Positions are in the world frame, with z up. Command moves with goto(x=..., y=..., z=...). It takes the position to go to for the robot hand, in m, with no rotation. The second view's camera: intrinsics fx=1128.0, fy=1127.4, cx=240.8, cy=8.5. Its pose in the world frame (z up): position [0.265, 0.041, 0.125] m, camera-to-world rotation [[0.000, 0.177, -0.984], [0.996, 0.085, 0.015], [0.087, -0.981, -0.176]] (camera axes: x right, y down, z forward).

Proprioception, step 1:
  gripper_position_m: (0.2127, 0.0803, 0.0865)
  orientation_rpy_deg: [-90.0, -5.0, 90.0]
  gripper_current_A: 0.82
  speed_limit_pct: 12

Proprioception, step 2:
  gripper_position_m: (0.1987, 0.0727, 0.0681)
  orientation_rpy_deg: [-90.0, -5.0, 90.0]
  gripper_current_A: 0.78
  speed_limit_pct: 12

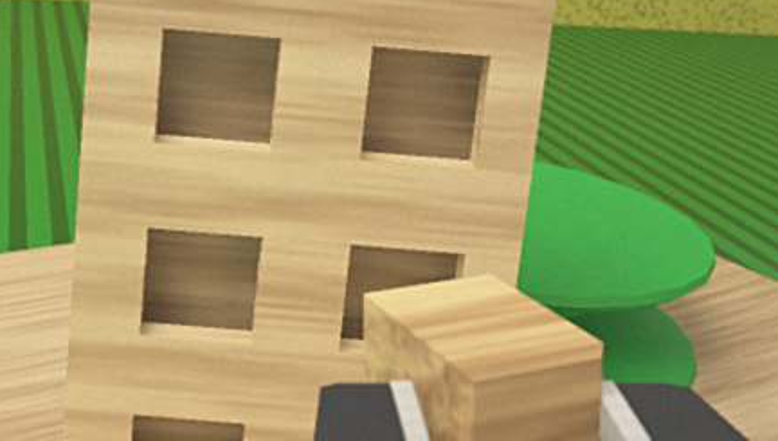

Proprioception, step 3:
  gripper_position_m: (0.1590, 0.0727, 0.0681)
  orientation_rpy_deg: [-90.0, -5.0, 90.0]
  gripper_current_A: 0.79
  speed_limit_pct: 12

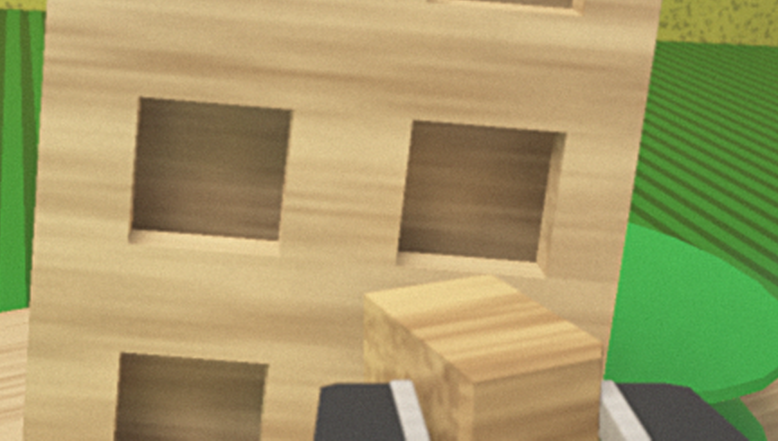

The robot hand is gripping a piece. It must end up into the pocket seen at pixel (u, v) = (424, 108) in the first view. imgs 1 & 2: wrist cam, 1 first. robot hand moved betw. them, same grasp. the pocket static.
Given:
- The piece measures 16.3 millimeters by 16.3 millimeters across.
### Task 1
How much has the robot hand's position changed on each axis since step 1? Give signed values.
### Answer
(-0.0537, -0.0076, -0.0184)
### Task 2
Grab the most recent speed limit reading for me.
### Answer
12%
